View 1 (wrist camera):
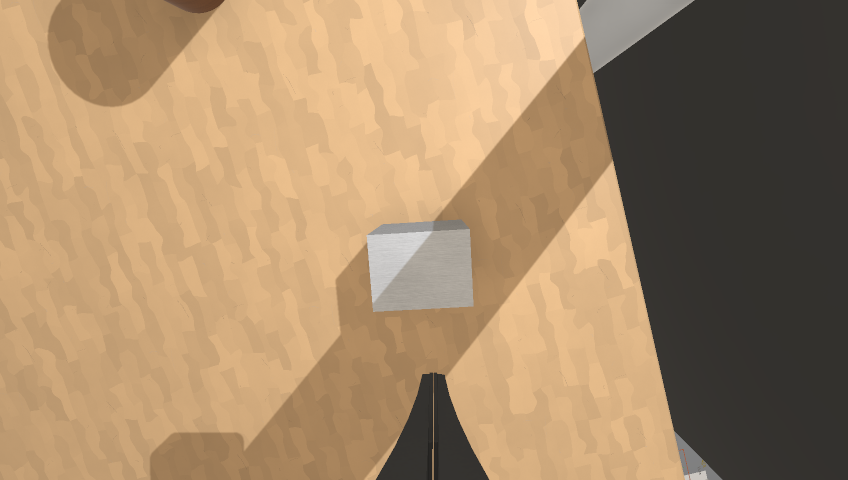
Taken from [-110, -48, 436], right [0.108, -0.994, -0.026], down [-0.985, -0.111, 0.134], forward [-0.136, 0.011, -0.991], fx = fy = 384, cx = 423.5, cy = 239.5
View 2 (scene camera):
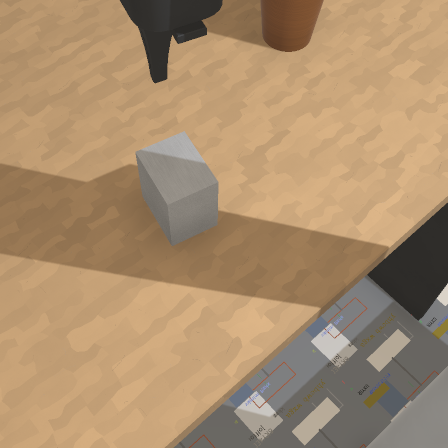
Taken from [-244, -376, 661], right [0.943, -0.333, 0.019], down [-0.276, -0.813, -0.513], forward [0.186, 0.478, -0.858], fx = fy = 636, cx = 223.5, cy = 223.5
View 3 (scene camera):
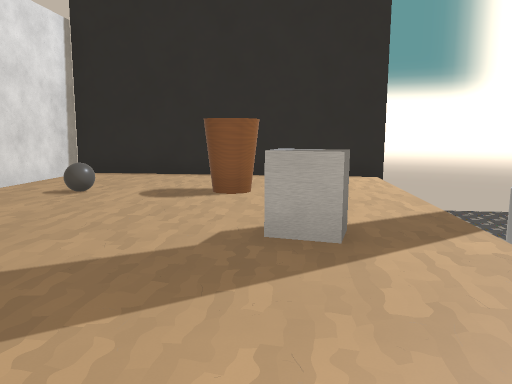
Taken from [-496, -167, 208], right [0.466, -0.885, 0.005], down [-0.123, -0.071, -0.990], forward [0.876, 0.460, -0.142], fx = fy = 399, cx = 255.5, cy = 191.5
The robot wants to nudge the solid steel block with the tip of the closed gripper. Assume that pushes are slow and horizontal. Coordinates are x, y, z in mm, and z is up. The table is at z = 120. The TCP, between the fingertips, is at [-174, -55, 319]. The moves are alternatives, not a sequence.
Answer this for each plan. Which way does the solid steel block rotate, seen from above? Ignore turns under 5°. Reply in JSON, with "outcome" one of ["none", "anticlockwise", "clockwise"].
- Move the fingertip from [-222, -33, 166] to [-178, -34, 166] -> {"outcome": "clockwise"}
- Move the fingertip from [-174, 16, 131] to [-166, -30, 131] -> {"outcome": "none"}
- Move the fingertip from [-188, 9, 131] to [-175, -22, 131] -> {"outcome": "none"}
